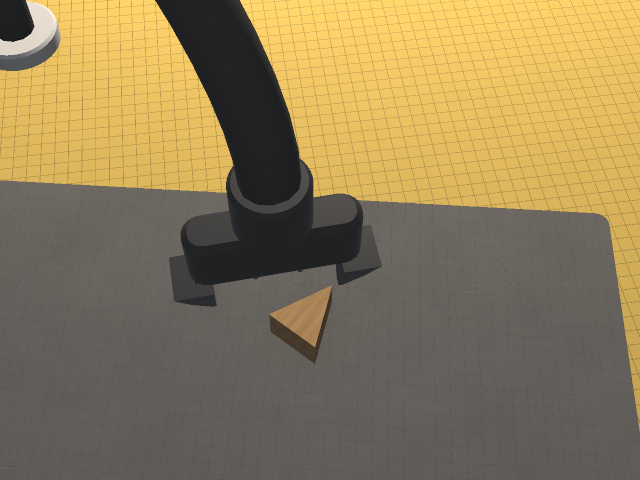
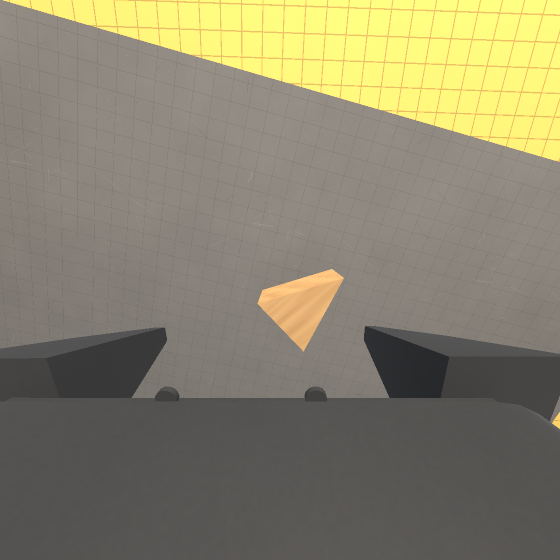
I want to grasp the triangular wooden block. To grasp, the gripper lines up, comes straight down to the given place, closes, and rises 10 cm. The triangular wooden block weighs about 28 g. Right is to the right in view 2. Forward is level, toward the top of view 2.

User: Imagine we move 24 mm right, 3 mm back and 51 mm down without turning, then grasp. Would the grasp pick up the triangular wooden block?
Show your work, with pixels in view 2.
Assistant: Open fingertips: (236, 304) and (368, 303)
Their height above the table: 21 mm
Way in: clear.
The fingers overlap it by 12 mm from their tips.
Width at the pads: 52 mm
Once gripped, the pads press on it about 15° from head-on.
Weight: about 28 g
Center of mass: (299, 303), 5 mm horizontally from the middle of where it's gripped
The pads can hold that.
Answer: Yes.

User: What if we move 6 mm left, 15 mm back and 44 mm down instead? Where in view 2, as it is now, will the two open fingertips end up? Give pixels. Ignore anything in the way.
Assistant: (194, 321) and (329, 320)

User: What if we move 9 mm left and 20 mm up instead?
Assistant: (115, 358) and (361, 357)

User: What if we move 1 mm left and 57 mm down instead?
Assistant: (206, 297) and (333, 296)

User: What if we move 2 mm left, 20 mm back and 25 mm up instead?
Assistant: (133, 410) and (380, 410)

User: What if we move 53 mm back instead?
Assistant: (178, 417) and (354, 418)

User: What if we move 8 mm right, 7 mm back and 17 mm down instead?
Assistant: (198, 331) and (365, 329)

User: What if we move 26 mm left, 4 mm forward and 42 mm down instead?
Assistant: (163, 299) and (304, 298)
